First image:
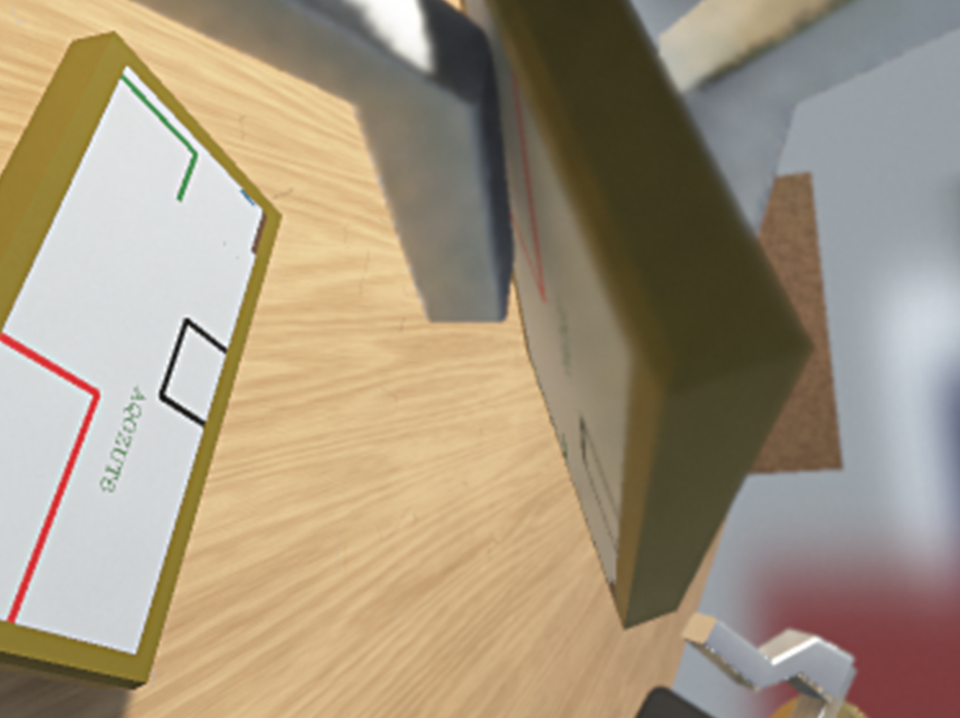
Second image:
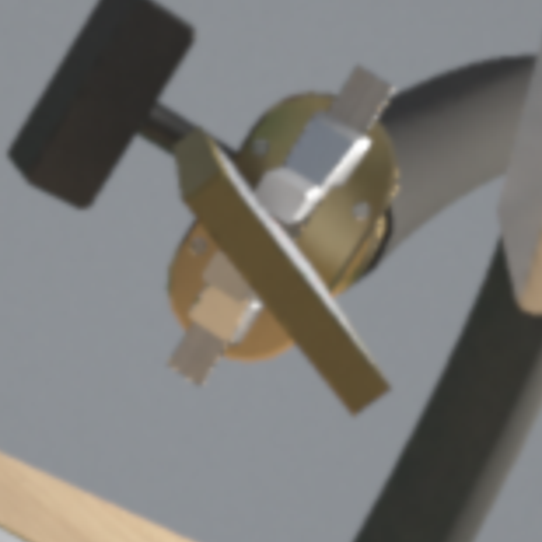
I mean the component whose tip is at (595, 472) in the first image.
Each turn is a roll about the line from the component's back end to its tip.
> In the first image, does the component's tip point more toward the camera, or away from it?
Away
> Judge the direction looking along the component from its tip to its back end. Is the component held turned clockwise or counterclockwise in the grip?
Clockwise
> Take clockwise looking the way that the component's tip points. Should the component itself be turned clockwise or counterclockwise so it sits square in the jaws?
Clockwise
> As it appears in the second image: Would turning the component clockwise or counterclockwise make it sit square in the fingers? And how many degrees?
20 degrees counterclockwise
